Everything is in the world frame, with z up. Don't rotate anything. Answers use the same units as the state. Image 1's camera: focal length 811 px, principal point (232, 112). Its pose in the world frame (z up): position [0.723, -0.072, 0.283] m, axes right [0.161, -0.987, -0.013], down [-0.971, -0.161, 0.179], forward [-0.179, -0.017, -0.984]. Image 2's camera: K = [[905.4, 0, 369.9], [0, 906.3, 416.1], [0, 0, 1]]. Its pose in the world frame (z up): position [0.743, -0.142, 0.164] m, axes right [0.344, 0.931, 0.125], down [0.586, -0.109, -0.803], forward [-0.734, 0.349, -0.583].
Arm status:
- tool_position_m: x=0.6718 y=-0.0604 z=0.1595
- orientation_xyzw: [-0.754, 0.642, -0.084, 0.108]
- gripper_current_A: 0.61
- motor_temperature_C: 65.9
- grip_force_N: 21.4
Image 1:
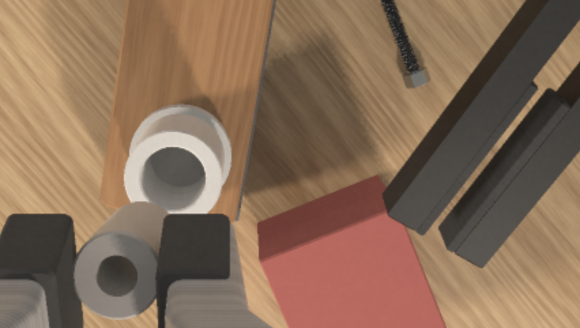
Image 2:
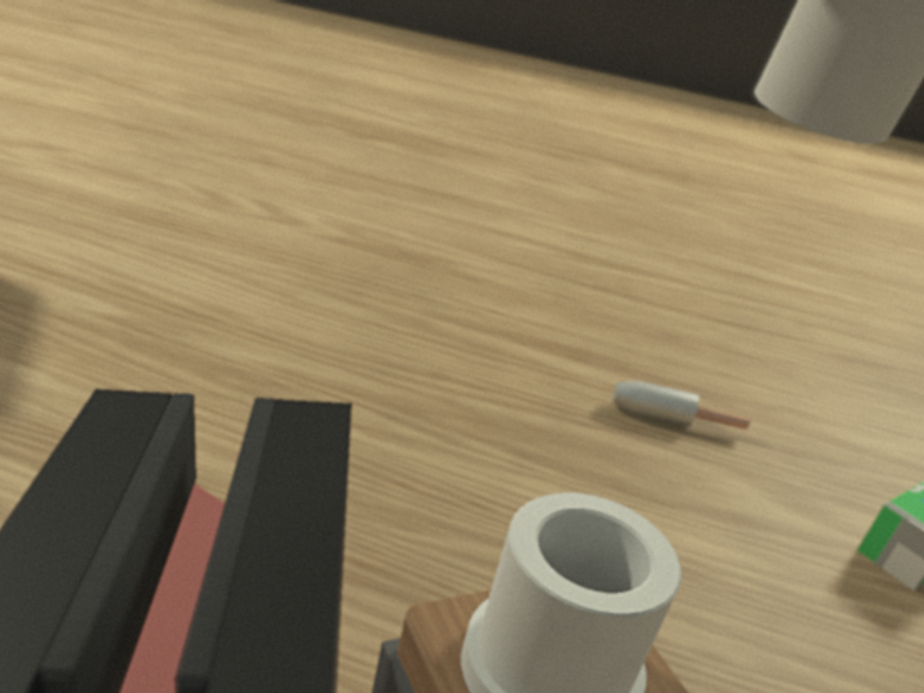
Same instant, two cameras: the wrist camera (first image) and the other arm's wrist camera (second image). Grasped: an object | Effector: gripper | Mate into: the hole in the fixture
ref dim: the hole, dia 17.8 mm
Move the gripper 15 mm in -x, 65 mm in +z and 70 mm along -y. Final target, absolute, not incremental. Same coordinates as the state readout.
x=0.6568 y=-0.1304 z=0.2245
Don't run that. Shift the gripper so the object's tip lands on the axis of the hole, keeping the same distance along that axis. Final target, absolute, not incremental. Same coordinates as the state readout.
x=0.6645 y=-0.0614 z=0.1595
